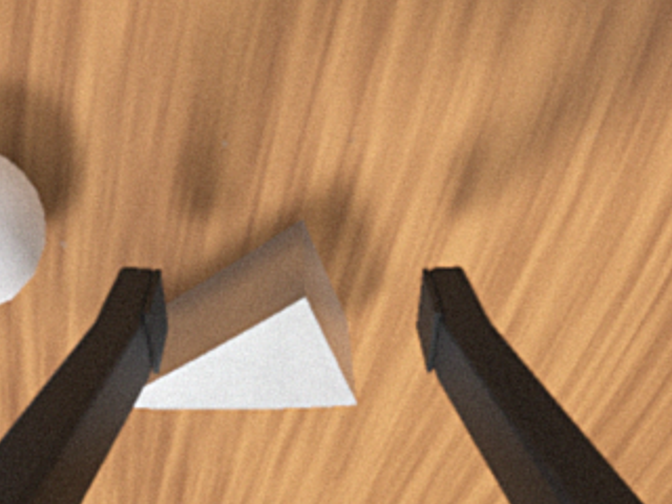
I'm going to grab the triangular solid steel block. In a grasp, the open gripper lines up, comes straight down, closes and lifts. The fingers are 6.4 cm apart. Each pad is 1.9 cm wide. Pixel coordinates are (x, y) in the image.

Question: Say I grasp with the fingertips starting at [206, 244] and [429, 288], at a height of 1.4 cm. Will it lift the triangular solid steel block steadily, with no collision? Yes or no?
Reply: No
